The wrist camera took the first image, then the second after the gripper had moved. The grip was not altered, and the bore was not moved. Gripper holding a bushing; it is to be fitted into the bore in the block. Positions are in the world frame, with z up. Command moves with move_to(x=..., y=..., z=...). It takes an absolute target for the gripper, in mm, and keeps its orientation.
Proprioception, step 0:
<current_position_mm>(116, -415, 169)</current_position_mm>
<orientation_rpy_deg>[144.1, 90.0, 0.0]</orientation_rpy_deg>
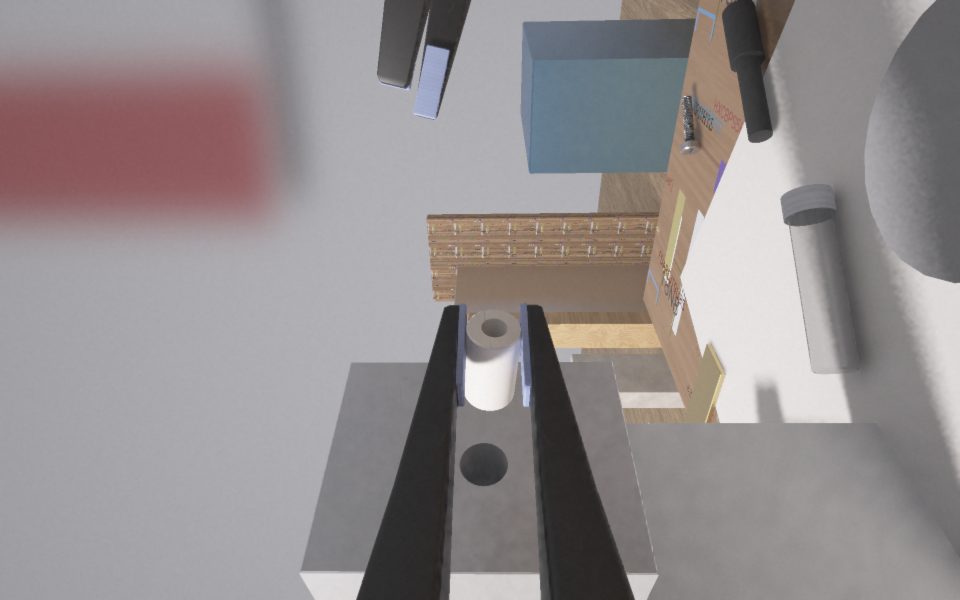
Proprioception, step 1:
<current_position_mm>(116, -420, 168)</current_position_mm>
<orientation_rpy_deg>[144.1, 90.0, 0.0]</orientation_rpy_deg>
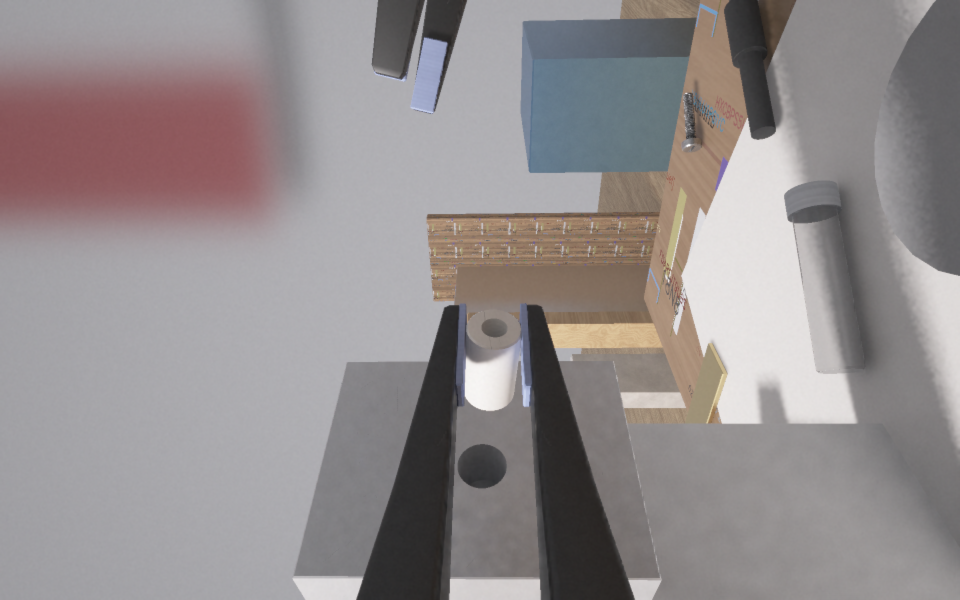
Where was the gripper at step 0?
(116, -415, 169)

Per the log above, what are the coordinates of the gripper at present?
(116, -420, 168)
